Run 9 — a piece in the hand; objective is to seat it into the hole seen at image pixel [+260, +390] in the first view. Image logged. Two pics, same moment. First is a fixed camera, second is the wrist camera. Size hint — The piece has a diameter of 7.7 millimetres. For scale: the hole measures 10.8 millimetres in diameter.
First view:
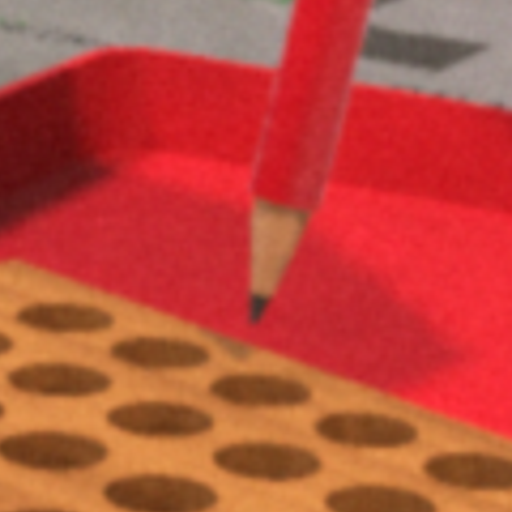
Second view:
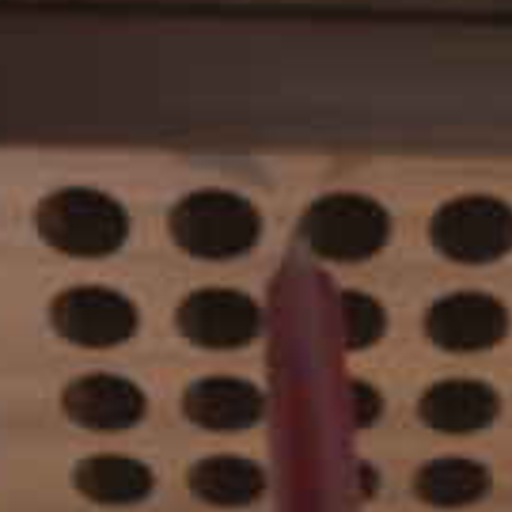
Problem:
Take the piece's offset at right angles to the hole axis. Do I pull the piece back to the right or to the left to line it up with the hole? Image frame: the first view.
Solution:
right

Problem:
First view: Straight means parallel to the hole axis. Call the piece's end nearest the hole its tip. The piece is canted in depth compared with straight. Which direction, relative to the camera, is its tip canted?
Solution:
Toward the camera

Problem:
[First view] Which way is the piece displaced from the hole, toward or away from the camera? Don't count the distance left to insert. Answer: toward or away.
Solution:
away

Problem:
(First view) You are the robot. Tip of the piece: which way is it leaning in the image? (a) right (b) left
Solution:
b

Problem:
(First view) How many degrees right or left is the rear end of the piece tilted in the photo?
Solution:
10.3° right.
